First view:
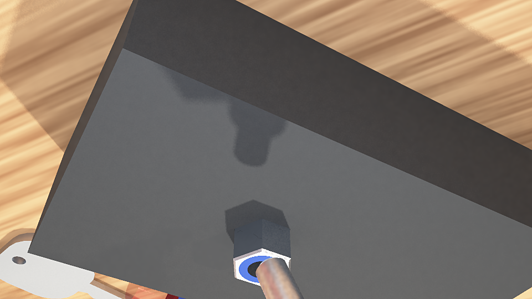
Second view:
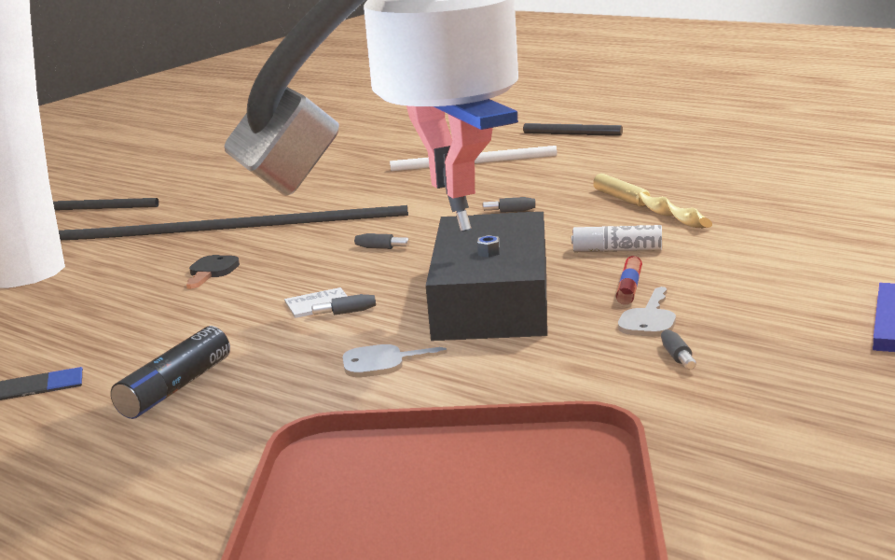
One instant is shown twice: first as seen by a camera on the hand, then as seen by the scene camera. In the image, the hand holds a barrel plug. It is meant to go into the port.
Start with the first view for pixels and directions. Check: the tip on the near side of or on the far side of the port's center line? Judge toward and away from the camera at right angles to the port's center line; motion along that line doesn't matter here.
Near side
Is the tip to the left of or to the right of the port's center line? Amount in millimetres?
Right, 1.3 mm
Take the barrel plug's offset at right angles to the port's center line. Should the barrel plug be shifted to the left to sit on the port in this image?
Yes
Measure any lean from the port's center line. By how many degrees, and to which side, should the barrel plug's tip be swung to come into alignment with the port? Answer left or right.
21 degrees, right
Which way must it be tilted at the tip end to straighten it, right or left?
right
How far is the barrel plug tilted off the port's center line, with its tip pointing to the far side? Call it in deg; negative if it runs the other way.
3
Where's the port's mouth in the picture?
(262, 269)
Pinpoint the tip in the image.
(269, 265)
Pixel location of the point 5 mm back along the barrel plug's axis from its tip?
(280, 288)
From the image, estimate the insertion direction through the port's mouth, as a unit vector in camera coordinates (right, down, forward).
[0.00, -0.69, 0.72]
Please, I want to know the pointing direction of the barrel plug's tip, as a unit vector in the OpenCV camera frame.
[-0.35, -0.61, 0.71]
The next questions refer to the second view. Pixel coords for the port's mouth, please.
(488, 239)
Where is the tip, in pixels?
(466, 230)
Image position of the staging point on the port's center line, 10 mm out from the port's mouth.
(486, 220)
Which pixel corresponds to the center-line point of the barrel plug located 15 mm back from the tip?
(458, 202)
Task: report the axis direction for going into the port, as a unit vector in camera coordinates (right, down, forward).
[0.08, 0.92, 0.37]
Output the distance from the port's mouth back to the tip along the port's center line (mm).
6.8 mm
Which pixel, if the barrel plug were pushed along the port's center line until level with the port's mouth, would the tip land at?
(467, 243)
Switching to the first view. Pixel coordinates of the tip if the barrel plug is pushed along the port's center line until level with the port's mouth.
(268, 233)
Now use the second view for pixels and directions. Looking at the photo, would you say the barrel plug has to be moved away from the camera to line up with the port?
Yes
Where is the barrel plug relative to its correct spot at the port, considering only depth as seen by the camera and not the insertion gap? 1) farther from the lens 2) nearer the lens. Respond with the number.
2
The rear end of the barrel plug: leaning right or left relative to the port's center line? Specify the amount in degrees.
Left, 11 degrees
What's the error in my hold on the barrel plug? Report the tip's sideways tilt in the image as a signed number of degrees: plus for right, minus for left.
11°
